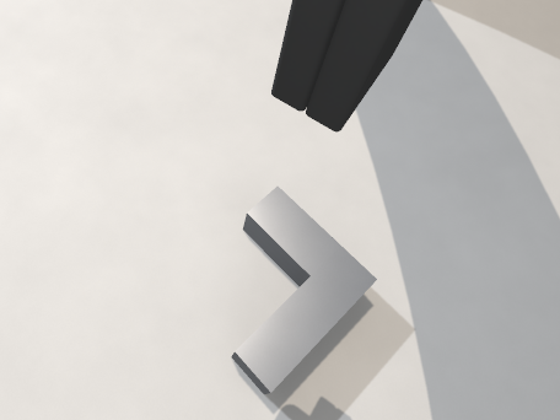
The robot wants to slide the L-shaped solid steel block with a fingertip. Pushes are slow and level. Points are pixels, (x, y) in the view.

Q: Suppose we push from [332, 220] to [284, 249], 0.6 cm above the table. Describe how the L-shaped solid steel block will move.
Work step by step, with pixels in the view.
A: In the view, it goes mostly left.
The center of mass is at [297, 286].
The push's line passes above the center of mass.
Pushing left, above the center of mass, turns it counterclockwise.
Answer: It slides, and turns counterclockwise by about 25° (seen from above).
